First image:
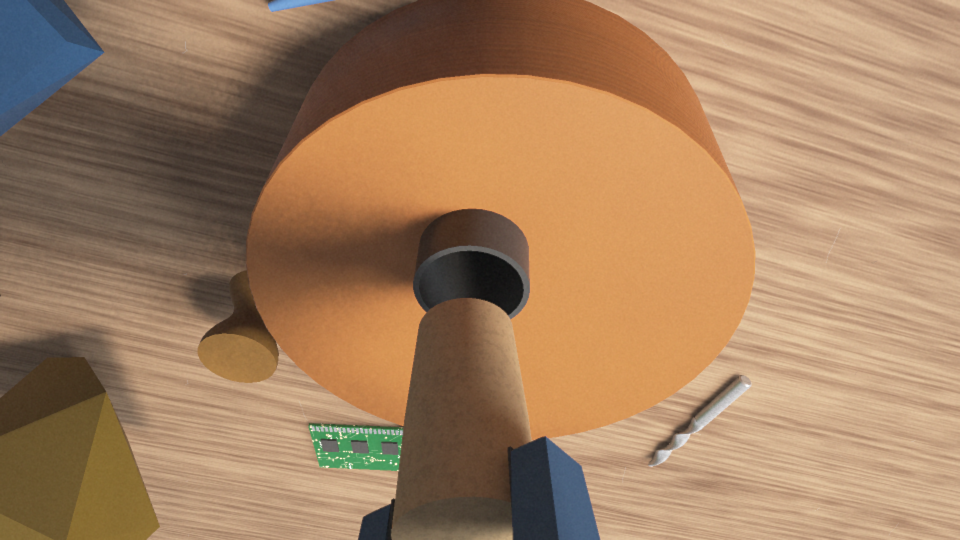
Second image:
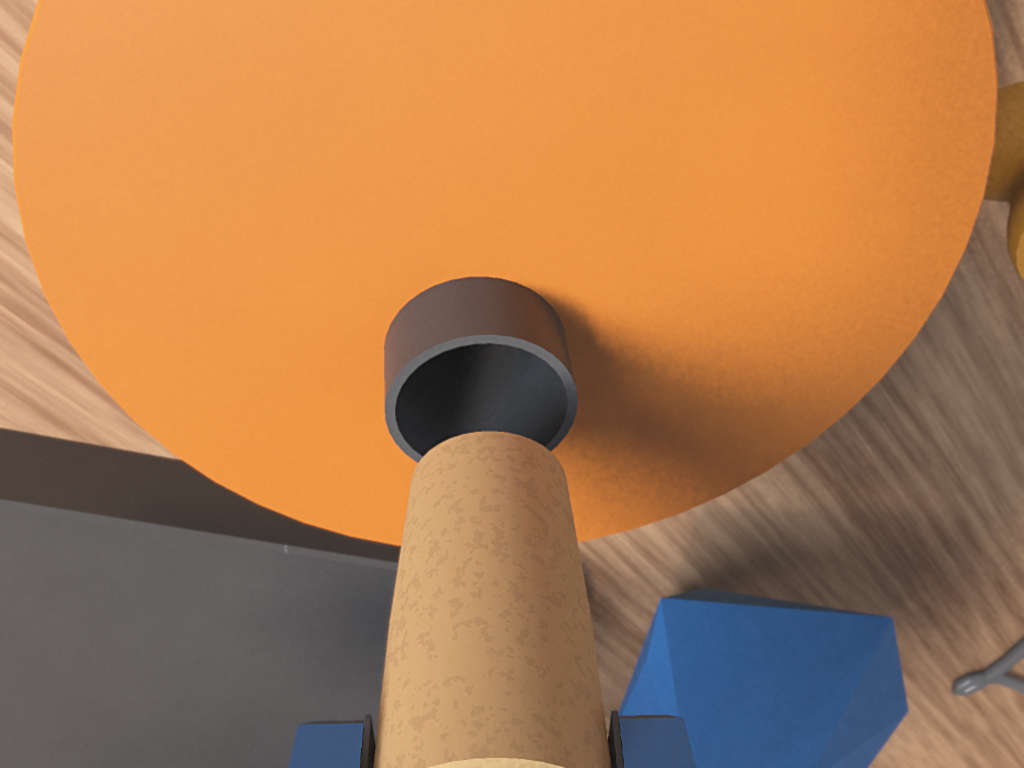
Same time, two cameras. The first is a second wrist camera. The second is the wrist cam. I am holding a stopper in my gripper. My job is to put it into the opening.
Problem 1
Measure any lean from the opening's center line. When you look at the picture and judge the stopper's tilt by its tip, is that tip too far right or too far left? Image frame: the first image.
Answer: The tip is too far left.
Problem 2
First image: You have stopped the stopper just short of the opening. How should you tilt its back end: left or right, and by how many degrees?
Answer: Left, 3°
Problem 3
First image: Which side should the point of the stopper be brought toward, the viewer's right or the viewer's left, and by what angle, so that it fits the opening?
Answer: The viewer's right, 3°
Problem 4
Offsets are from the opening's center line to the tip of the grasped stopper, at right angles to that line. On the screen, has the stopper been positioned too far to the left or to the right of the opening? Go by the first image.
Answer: It has been positioned too far to the left.
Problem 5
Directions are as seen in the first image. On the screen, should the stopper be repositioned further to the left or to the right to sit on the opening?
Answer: It should be repositioned further to the right.
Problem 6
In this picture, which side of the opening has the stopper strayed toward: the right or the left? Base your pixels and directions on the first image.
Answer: It has strayed toward the left.
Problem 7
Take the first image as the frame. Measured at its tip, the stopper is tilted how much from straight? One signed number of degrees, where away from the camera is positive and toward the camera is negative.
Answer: +2°
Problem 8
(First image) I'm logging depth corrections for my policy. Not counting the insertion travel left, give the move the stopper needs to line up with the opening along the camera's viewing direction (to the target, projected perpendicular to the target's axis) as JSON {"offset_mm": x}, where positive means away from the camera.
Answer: {"offset_mm": 0.8}
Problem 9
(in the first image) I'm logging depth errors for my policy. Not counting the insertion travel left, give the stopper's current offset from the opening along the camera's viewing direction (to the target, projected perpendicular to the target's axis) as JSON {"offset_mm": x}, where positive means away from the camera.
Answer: {"offset_mm": -0.8}
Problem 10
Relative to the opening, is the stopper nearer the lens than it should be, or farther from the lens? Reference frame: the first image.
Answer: Nearer
